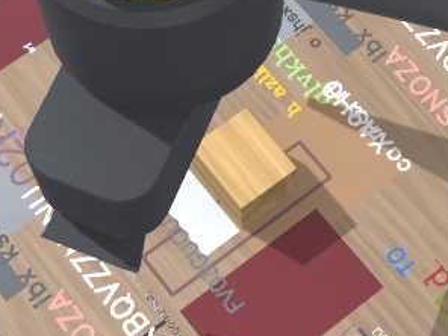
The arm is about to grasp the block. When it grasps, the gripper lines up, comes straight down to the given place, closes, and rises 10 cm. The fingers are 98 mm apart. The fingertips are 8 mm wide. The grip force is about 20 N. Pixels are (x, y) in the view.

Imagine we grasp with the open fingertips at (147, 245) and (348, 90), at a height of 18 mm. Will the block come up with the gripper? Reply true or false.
true
